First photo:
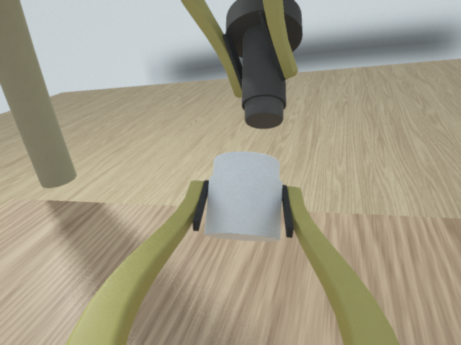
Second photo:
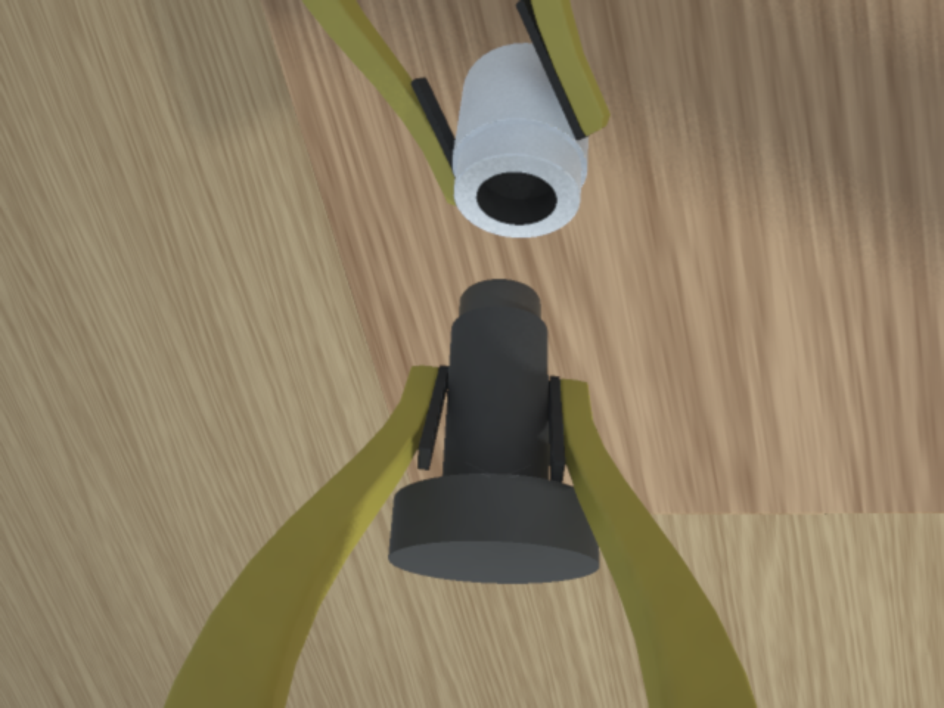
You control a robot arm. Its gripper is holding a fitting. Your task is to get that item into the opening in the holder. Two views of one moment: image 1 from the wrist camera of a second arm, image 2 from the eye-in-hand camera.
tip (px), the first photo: (263, 121)
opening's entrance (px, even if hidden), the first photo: (246, 161)
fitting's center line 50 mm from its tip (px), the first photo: (263, 42)
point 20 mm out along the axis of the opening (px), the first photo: (249, 124)
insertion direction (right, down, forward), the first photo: [-0.07, 0.96, -0.27]
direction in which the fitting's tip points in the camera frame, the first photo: [-0.03, 0.95, -0.31]
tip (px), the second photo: (500, 300)
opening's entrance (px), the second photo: (516, 199)
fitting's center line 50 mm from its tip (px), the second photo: (495, 493)
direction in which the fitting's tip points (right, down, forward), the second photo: [0.04, -0.88, 0.47]
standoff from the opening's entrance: 24.9 mm
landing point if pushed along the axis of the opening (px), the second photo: (507, 222)
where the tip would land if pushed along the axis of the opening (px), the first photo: (261, 166)

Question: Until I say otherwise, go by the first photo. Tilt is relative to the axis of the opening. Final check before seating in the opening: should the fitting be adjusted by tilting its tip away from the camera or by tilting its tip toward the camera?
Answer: It should be adjusted by tilting its tip 2° away from the camera.

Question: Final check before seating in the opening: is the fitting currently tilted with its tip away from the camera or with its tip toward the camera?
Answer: It is tilted with its tip 2° toward the camera.

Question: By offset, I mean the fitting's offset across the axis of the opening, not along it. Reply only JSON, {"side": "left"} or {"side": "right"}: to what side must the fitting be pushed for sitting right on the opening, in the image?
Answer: {"side": "left"}

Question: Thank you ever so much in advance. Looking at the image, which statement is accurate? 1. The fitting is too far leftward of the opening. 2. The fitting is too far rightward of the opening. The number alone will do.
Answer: 2

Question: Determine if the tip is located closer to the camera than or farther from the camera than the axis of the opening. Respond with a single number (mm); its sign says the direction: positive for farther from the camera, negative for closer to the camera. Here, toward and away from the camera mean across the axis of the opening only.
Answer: 5.7

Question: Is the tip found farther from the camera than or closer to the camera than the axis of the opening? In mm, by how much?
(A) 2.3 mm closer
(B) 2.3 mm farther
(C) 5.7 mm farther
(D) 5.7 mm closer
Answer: C

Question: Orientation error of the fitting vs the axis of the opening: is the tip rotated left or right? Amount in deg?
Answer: right, 3 deg
